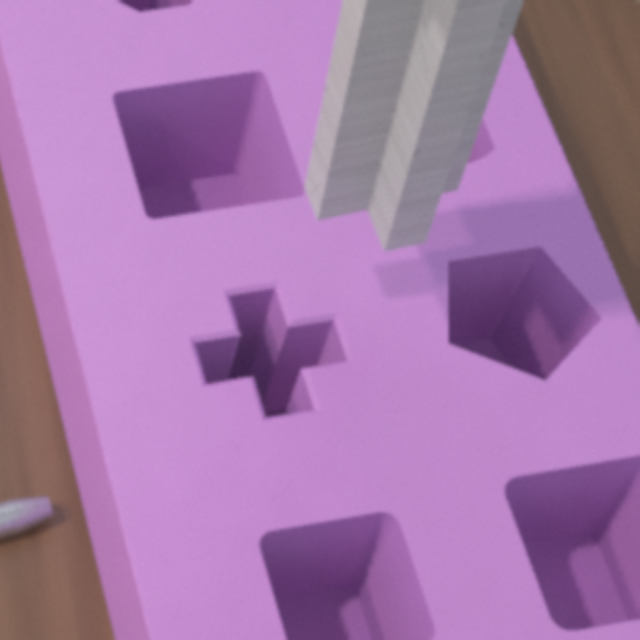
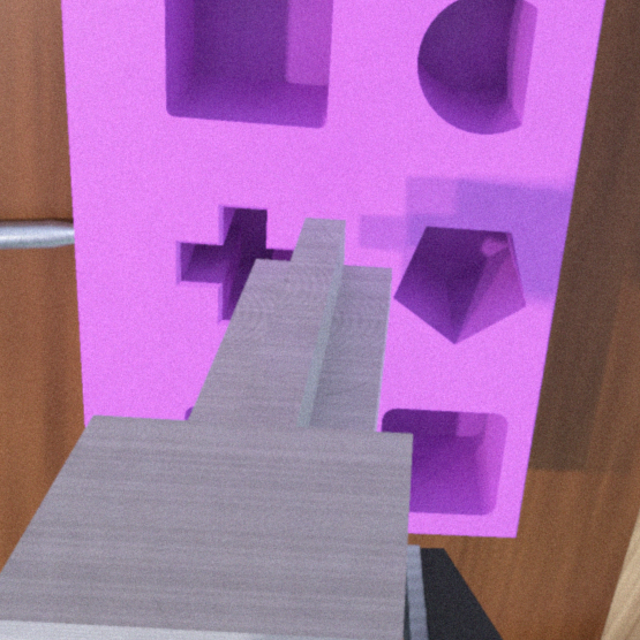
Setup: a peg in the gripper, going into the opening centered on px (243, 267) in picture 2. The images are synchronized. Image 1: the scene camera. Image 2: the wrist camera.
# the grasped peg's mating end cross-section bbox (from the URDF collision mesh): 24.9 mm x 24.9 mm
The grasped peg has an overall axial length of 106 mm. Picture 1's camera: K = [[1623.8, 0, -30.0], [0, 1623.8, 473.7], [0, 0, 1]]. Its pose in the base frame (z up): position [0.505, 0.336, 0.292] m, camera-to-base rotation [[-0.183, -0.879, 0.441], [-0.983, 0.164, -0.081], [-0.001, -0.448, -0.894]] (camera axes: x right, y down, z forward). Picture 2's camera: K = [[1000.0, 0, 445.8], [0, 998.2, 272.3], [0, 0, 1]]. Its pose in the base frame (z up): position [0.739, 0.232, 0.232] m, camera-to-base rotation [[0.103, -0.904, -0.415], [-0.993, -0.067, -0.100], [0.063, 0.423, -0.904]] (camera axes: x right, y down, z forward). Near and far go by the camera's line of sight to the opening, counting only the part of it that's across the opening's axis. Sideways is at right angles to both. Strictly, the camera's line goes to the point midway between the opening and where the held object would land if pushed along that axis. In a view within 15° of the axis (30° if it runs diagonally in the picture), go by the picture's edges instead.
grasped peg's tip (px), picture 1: (380, 188)
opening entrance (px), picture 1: (271, 349)
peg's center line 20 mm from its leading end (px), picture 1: (401, 114)
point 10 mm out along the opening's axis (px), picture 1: (280, 320)
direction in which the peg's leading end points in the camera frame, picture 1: [0.06, 0.44, 0.90]
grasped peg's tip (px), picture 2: (324, 281)
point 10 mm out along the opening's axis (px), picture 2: (237, 288)
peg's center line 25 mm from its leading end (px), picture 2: (307, 346)
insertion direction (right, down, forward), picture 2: [-0.06, -0.42, 0.90]
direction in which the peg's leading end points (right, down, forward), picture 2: [0.00, -0.41, 0.91]
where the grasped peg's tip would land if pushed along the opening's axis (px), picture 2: (330, 222)
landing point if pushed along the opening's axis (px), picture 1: (346, 281)
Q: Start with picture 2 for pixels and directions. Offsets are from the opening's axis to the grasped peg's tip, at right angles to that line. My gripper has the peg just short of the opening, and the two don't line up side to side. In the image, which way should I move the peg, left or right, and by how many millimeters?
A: Left, 15.9 mm
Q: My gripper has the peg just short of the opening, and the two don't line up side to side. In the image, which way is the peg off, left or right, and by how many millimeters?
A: Right, 15.9 mm
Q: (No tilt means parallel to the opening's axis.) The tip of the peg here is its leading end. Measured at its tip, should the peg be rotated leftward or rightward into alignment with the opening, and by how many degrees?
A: Leftward, 3.5°
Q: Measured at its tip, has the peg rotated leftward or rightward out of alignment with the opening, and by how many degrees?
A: Rightward, 3.5°
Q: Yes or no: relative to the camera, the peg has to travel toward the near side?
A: No
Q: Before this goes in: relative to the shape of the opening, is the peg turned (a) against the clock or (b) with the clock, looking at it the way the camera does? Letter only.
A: a
